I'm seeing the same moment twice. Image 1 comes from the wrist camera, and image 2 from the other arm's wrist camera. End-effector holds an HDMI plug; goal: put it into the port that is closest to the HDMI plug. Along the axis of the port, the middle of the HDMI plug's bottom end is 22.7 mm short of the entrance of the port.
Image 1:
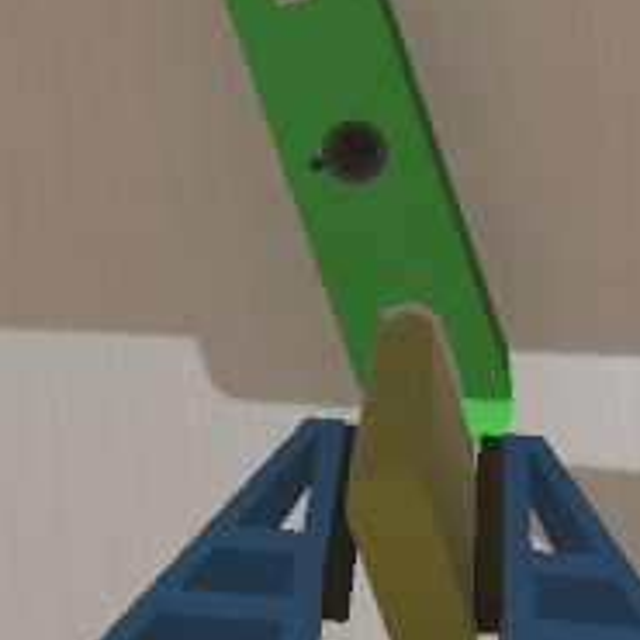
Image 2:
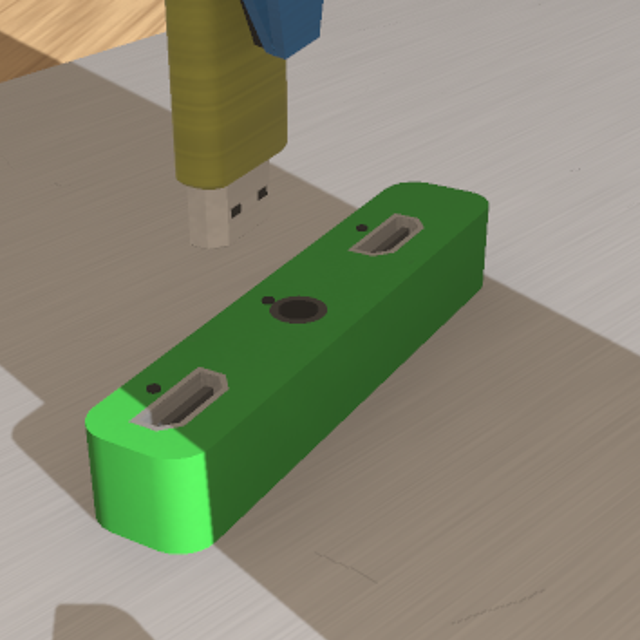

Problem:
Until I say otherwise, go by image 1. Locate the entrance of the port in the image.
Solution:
(426, 359)
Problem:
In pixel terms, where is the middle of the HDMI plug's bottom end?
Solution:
(427, 362)
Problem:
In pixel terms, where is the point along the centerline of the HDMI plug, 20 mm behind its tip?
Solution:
(421, 442)
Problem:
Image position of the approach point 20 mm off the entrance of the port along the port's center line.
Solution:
(421, 426)
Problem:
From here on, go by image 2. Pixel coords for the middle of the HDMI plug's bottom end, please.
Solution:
(235, 229)
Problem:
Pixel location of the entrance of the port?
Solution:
(185, 400)
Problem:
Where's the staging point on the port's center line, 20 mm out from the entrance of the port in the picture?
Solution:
(177, 267)
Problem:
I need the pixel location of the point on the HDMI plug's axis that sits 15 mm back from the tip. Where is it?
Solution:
(231, 117)
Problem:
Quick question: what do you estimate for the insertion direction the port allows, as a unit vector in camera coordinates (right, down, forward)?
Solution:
[0.05, 0.83, 0.55]
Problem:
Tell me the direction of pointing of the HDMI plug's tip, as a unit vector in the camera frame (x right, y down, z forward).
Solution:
[0.05, 0.83, 0.55]
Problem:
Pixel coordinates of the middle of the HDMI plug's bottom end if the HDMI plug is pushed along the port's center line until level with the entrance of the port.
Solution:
(240, 379)
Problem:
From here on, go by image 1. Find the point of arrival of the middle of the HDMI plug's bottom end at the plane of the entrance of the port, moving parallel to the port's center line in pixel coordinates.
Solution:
(432, 294)
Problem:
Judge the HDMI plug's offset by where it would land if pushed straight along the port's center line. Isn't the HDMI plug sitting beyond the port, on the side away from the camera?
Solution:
No
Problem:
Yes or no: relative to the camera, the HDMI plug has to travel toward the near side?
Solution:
No
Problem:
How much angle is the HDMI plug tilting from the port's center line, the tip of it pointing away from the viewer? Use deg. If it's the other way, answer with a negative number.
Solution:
0
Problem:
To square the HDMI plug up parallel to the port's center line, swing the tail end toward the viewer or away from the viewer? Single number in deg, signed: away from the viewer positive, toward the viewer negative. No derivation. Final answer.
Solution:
0
